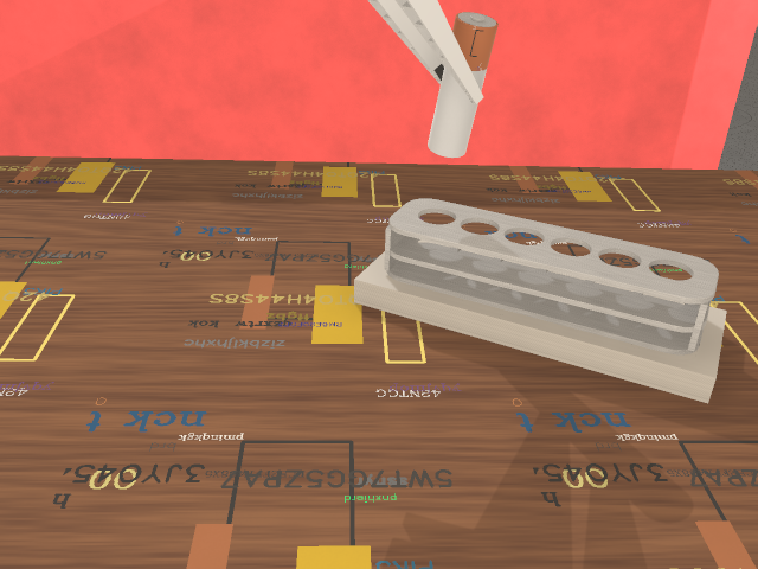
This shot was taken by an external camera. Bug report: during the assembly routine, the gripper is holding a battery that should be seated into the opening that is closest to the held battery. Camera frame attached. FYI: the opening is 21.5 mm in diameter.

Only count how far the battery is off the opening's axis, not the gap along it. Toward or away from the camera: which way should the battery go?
Toward the camera
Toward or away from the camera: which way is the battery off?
Away from the camera
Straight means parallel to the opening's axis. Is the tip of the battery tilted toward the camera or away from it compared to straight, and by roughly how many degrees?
Away from the camera, 7°
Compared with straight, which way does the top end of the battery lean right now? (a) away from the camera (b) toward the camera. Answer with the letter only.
b
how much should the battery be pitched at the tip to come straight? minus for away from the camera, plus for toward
+7°
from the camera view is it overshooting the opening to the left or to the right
to the right
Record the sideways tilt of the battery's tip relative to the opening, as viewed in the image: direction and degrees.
Left, 8°
